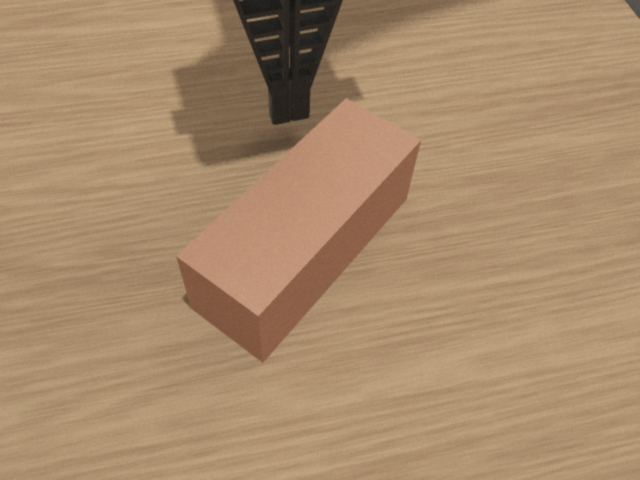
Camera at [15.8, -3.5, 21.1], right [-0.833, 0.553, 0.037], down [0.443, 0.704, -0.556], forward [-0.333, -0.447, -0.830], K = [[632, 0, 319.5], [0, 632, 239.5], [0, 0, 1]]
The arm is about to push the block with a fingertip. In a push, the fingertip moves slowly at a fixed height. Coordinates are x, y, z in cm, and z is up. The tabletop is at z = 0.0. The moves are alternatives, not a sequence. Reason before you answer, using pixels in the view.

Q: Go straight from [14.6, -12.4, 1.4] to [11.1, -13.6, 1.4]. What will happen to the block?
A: Center of mass: [306, 223]
Path: [178, 363] to [252, 287]
The line of the push goes through the center of mass.
That leaves almost no lever to turn it.
Answer: It slides along with almost no turn.

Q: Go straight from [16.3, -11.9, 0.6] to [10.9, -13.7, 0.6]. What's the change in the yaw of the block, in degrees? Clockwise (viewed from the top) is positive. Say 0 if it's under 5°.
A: Center of mass: [306, 223]
Path: [142, 413] to [256, 293]
The line of the push goes through the center of mass.
That leaves almost no lever to turn it.
Answer: 0
